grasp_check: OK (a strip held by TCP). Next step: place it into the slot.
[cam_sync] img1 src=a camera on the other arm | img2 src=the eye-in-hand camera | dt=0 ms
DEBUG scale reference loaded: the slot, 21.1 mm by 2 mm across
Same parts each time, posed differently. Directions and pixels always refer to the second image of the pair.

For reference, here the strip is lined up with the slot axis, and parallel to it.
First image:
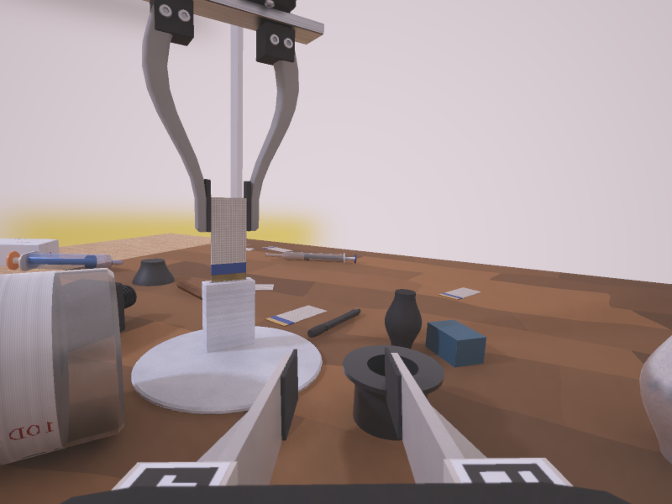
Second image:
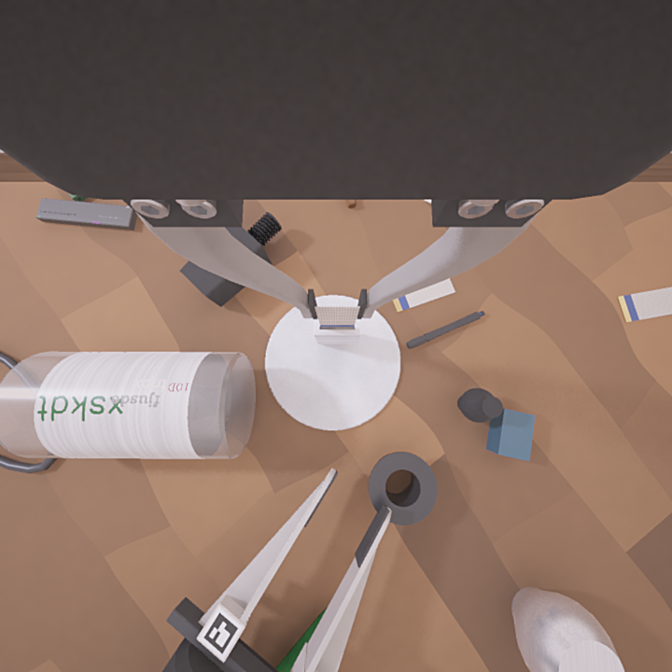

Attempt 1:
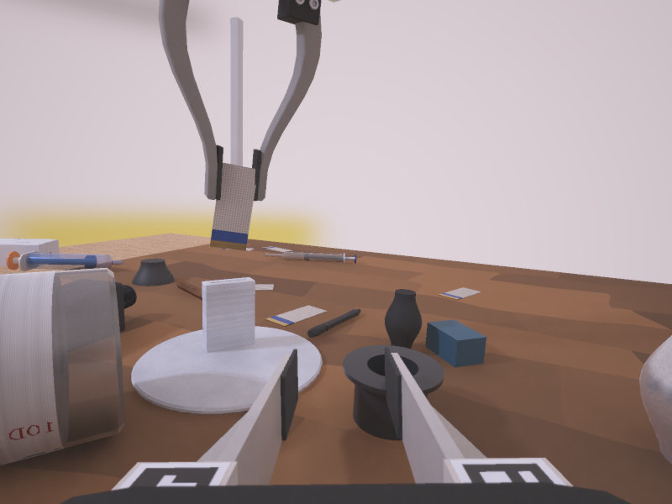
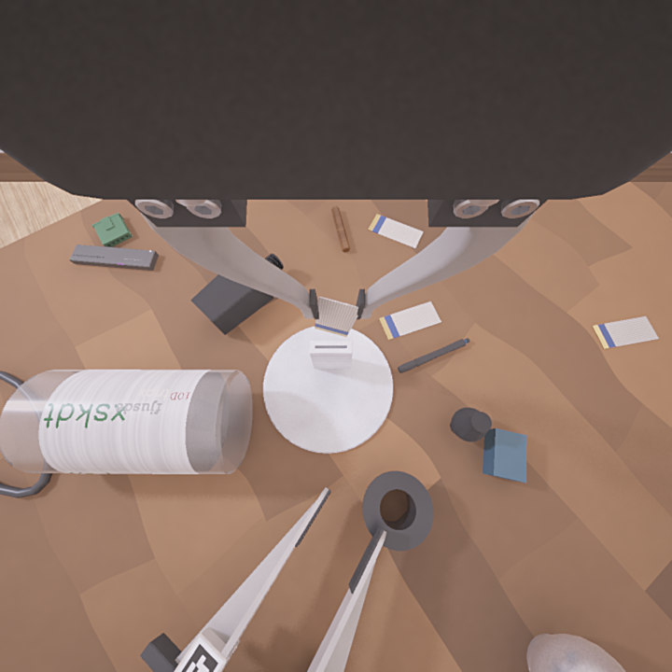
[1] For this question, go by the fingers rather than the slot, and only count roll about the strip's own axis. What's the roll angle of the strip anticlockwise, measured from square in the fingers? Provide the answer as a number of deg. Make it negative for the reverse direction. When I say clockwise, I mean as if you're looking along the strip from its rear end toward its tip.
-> -14
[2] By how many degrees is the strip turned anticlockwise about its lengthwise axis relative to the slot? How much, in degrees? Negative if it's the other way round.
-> -13
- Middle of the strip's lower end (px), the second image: (330,332)
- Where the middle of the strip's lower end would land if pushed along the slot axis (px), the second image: (331,342)

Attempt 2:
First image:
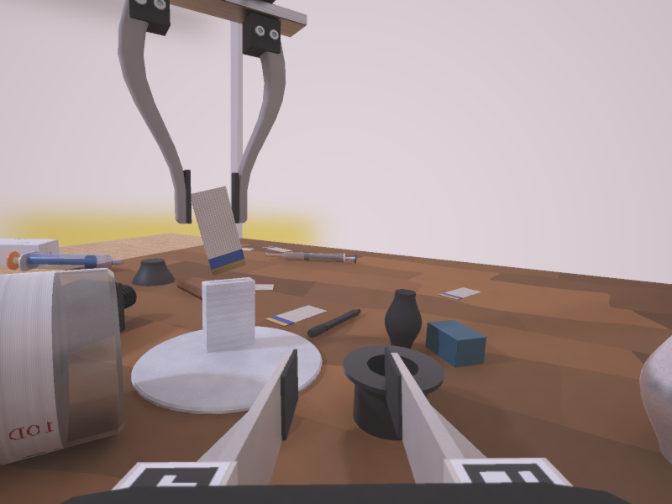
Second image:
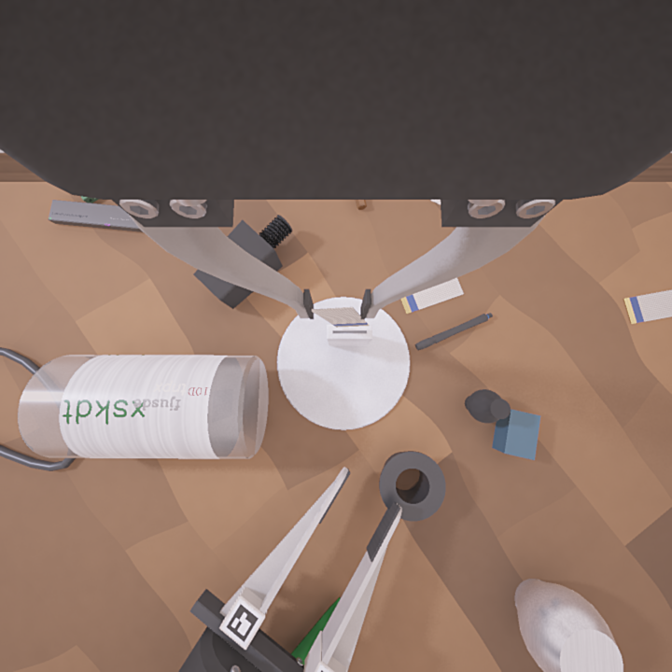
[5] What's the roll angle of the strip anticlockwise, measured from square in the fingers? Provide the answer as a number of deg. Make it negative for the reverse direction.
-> 0
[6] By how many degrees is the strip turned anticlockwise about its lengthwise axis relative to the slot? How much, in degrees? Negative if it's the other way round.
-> 0
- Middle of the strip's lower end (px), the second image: (352,326)
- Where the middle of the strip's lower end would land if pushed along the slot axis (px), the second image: (351,327)

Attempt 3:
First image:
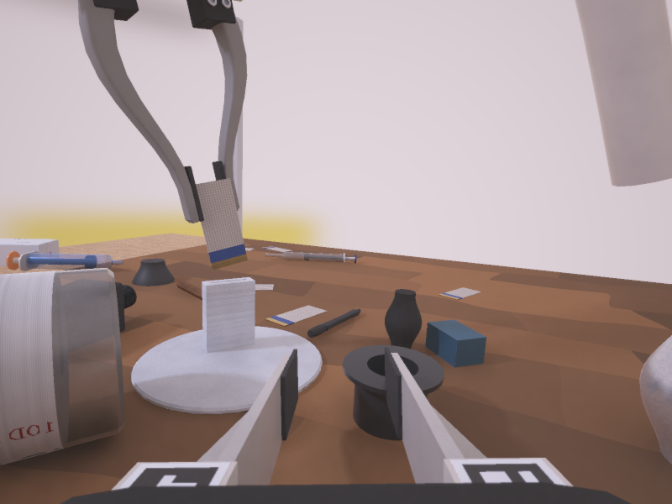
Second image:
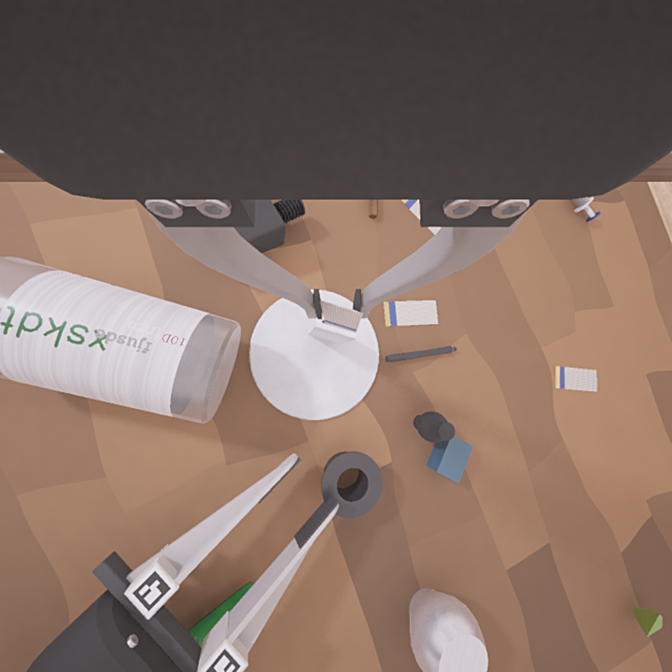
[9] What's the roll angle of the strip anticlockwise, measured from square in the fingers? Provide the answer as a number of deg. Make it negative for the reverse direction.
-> -18
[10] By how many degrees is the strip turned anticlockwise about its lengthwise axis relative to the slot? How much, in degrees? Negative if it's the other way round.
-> -3
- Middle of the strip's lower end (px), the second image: (340,327)
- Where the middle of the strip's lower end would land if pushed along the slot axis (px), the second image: (337,329)

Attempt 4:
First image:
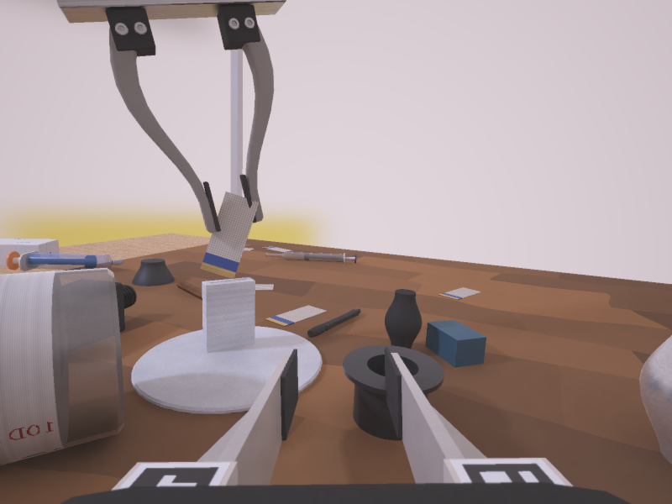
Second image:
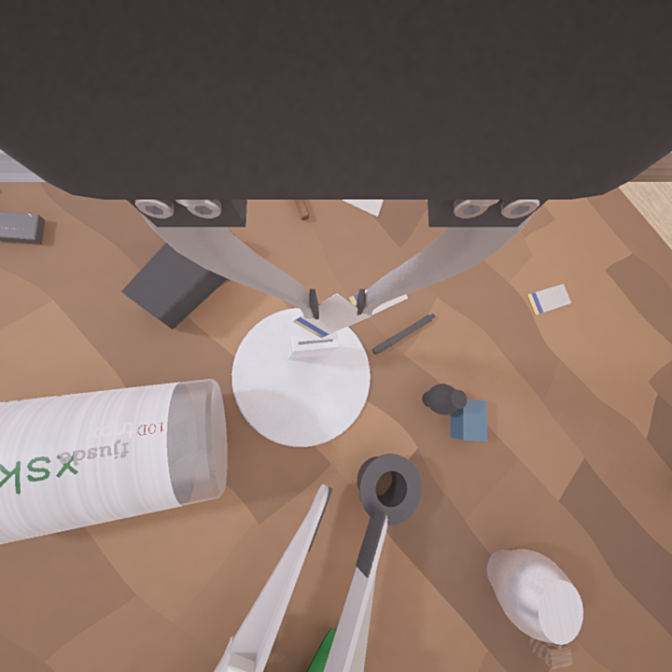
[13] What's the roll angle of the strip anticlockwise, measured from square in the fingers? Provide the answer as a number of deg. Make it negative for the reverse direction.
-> -21
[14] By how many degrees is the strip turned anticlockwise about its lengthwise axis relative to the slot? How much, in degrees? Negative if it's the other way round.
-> -30
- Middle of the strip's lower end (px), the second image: (307,329)
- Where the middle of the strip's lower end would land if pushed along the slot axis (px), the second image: (306,330)

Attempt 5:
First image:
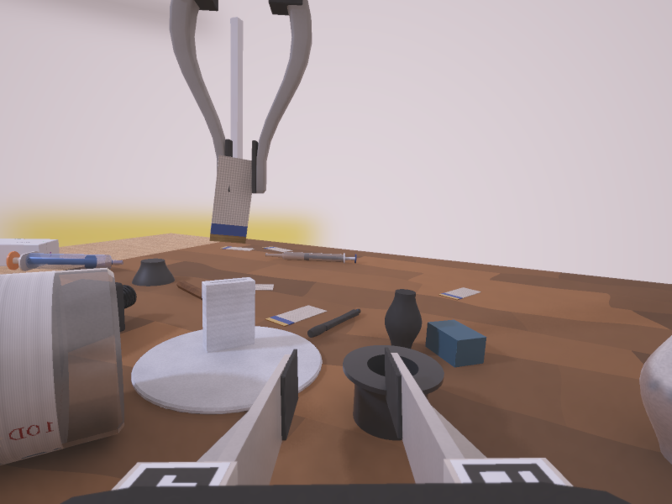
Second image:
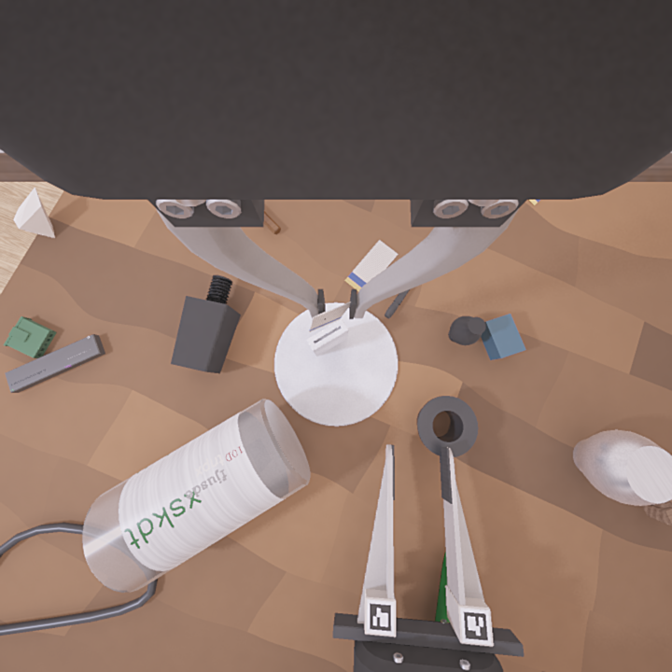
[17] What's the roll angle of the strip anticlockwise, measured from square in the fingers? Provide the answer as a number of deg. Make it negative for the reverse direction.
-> +24
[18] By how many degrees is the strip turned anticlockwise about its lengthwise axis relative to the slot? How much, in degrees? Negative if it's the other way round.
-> -7
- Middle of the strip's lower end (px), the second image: (324,325)
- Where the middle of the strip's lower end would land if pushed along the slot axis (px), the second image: (325,332)
